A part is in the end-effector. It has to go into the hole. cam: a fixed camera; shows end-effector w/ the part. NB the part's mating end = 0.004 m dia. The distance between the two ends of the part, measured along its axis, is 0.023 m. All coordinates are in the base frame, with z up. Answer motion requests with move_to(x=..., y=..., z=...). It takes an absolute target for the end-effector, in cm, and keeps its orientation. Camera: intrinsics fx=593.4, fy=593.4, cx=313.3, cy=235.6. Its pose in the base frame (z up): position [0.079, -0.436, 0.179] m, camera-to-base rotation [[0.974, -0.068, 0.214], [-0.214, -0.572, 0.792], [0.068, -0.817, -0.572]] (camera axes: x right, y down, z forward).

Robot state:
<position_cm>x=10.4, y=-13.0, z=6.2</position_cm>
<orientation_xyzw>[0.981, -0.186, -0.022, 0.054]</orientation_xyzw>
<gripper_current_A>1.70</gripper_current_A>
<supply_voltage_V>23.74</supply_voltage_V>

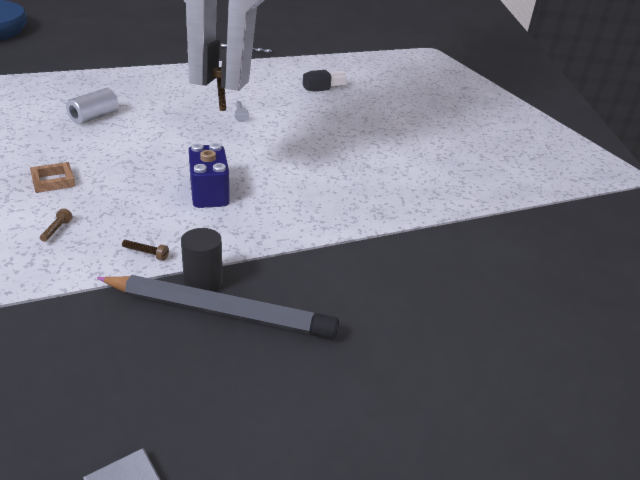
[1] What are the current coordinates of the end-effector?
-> x=10.4, y=-13.0, z=6.2

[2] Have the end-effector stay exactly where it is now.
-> move_to(x=10.4, y=-13.0, z=6.2)

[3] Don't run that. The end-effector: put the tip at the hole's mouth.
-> move_to(x=9.5, y=-13.6, z=3.9)
